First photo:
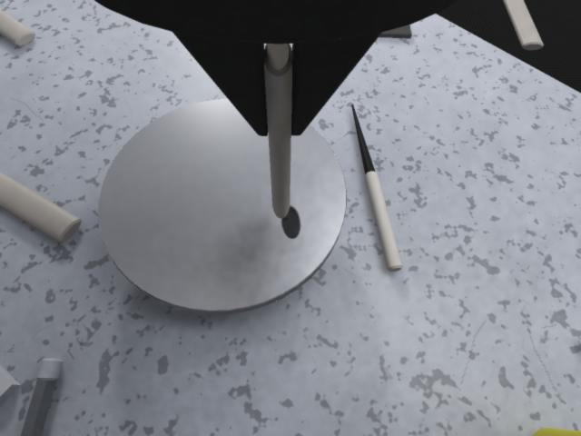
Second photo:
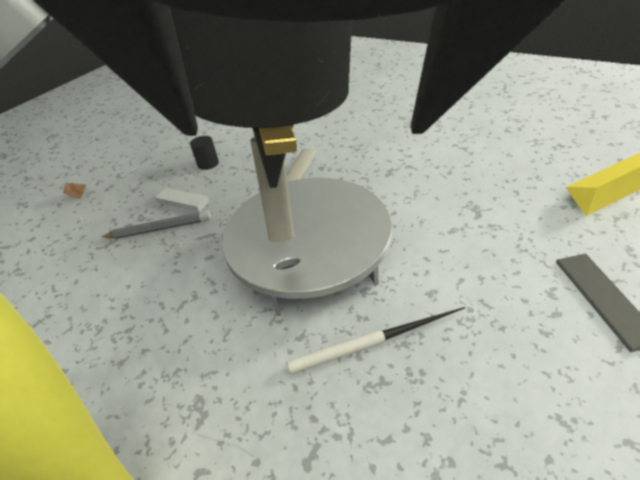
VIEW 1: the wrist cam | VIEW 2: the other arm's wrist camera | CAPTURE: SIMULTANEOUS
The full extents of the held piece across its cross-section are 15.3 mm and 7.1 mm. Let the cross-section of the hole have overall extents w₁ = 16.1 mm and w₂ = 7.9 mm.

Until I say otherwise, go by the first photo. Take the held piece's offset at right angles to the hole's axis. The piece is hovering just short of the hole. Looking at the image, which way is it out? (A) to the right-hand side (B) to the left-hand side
B
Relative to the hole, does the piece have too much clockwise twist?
Yes.
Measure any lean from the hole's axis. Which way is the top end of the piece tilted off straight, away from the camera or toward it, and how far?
Away from the camera, 3 degrees
